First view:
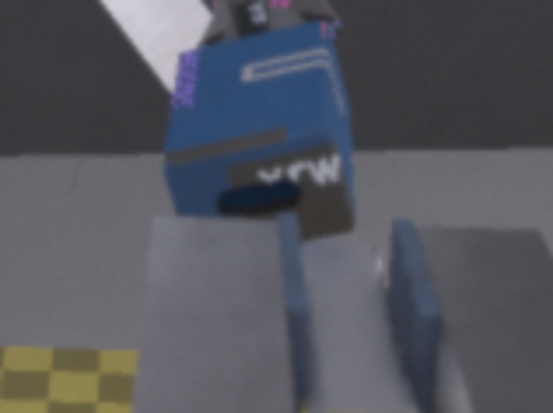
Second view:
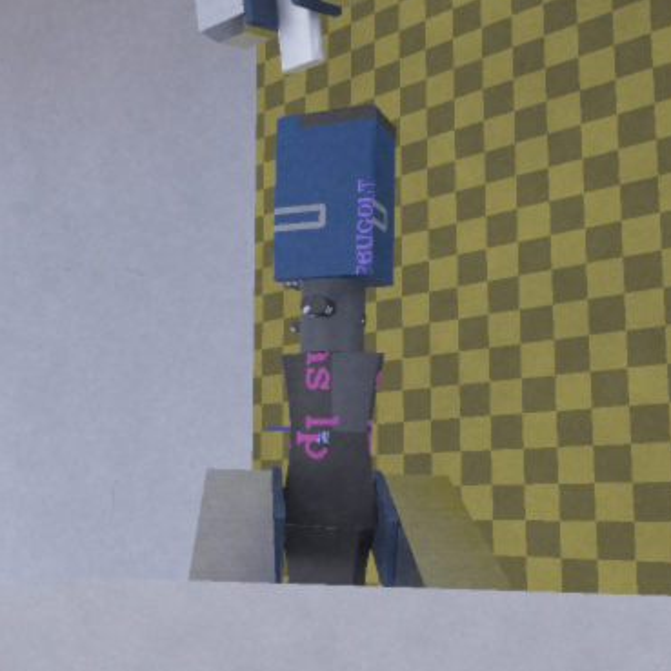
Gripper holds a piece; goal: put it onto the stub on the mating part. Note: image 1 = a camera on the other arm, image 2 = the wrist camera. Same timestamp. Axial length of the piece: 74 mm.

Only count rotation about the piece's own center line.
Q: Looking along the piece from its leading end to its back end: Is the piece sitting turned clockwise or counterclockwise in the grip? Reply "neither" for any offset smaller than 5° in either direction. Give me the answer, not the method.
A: Clockwise
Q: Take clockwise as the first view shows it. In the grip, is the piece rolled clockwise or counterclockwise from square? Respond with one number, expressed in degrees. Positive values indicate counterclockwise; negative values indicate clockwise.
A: -25
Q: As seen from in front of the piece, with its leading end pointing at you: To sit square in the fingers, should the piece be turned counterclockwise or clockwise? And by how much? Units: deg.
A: Counterclockwise, 25°
